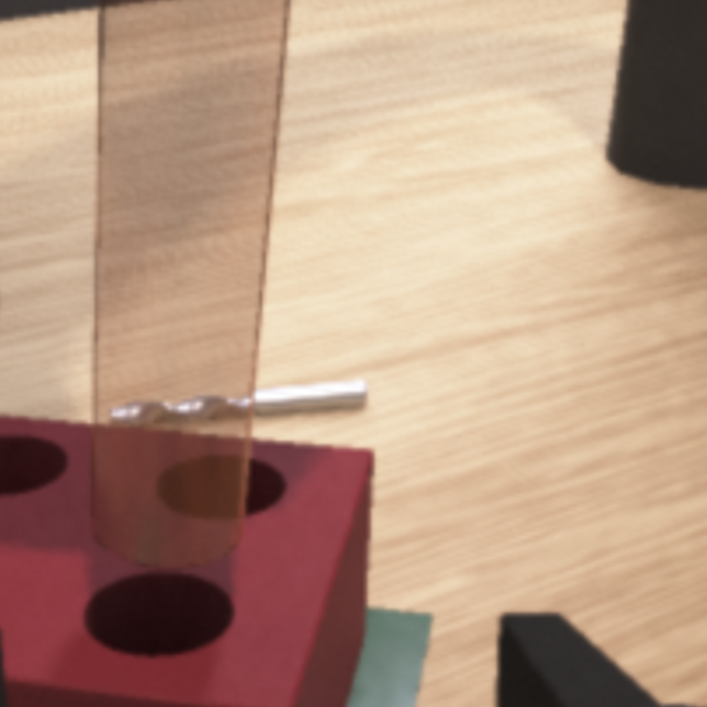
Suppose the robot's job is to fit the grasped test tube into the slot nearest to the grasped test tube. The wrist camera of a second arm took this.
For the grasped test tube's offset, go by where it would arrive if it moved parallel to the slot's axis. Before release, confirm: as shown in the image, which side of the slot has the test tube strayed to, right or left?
Right
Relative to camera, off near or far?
Far
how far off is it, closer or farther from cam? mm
farther, 3.4 mm
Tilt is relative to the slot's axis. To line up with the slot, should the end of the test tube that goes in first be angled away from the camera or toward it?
away
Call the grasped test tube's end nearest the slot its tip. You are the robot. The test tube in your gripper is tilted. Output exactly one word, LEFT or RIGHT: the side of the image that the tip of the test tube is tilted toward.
LEFT
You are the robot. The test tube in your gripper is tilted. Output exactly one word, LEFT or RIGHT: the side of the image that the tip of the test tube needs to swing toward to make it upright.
RIGHT
